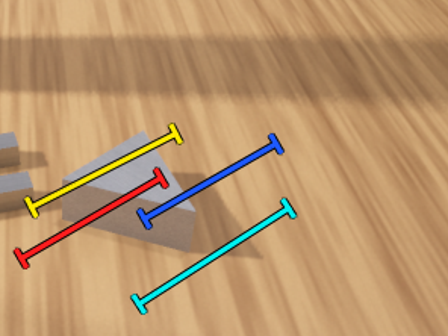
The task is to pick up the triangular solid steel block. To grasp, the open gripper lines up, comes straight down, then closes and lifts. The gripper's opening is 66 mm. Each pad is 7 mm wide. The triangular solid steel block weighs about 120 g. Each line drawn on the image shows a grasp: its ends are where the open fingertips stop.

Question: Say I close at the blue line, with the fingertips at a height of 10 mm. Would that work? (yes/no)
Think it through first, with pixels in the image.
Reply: Open fingertips: (144, 218) and (276, 143)
Way in: a finger hits the triangular solid steel block at (146, 200).
Answer: no
